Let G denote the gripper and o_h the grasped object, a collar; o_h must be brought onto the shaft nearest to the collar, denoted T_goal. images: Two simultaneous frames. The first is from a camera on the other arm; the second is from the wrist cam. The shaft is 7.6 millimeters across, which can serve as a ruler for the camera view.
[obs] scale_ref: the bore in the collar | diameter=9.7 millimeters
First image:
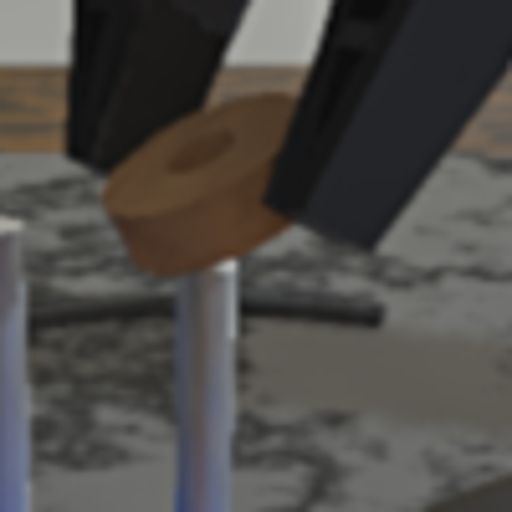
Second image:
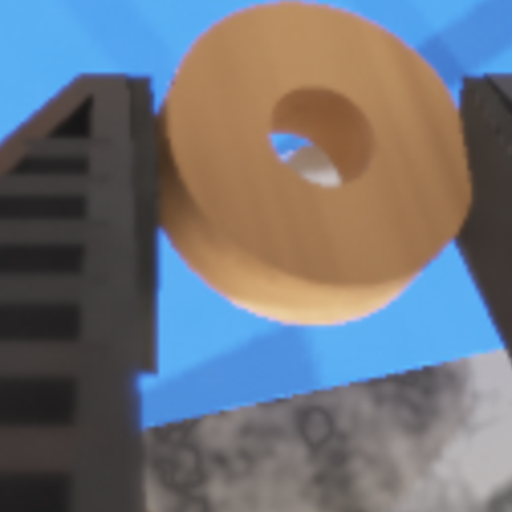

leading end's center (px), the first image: [230, 213]
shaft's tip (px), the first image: [207, 264]
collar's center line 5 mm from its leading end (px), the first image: [214, 180]
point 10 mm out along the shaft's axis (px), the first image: [208, 189]
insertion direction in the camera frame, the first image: [0.00, 0.92, 0.38]
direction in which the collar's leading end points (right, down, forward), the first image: [0.44, 0.77, 0.47]
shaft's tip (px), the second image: [319, 181]
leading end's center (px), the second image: [290, 180]
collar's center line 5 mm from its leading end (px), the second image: [307, 156]
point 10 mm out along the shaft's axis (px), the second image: [335, 179]
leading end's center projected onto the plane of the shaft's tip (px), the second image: [280, 182]
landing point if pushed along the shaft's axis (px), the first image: [228, 270]

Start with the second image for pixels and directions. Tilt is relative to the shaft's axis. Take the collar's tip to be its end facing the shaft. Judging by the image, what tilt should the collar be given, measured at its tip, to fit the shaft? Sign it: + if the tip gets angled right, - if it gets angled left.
12°

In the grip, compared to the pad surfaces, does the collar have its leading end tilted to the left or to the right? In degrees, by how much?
12 deg left

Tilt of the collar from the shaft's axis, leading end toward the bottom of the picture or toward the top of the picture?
down

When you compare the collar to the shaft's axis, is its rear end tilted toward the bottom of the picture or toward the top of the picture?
up
